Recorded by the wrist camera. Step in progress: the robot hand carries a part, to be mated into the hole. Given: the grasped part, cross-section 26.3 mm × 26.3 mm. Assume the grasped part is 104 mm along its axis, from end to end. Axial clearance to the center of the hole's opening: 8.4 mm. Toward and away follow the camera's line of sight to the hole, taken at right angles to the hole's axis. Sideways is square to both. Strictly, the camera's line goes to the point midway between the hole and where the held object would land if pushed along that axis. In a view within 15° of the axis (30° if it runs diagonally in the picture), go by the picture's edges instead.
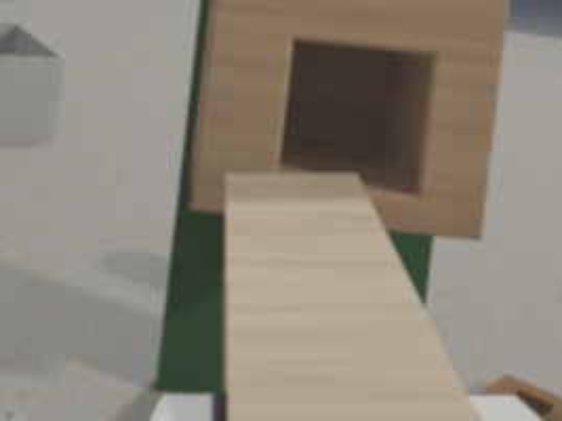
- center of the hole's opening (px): (355, 119)
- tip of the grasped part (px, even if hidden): (290, 237)
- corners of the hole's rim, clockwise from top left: (293, 40), (434, 56), (417, 197), (277, 182)
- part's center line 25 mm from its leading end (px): (300, 287)
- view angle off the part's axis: 20.0 degrees
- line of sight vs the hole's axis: 15.5 degrees
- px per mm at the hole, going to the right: 4.7
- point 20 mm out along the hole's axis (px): (373, 142)
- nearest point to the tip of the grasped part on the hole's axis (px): (362, 128)
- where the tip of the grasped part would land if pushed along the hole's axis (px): (286, 223)
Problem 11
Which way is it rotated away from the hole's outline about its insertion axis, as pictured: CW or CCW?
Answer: CCW
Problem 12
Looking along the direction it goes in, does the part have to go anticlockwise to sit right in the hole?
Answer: No
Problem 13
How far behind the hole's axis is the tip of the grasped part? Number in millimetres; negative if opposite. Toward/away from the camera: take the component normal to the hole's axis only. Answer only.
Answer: 13.4
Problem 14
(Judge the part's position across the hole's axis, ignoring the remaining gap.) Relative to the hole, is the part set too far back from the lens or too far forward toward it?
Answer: Too far back from the lens, 13.4 mm.
